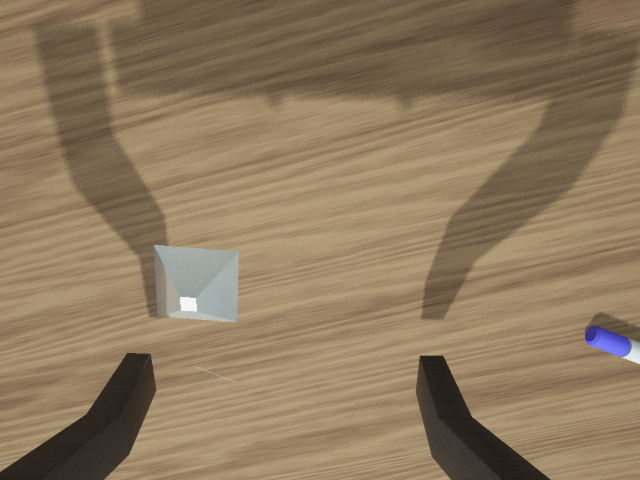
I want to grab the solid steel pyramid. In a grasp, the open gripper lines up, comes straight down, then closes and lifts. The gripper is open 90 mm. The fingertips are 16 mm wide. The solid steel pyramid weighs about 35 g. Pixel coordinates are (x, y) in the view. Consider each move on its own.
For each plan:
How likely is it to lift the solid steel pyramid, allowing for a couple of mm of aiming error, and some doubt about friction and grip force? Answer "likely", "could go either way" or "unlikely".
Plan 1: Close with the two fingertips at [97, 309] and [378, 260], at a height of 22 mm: unlikely
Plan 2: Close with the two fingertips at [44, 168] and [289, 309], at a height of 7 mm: unlikely
